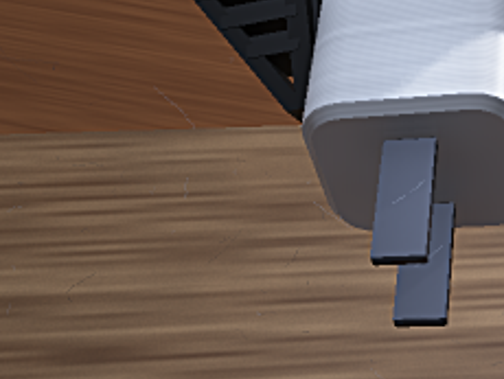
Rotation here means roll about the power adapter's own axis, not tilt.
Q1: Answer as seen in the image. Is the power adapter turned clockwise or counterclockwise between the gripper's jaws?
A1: Clockwise

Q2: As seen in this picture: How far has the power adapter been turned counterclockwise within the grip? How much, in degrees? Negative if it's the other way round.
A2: -6

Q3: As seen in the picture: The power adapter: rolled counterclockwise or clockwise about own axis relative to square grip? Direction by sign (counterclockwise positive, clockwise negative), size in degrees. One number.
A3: -6

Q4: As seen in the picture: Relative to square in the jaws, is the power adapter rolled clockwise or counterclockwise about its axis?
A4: Clockwise
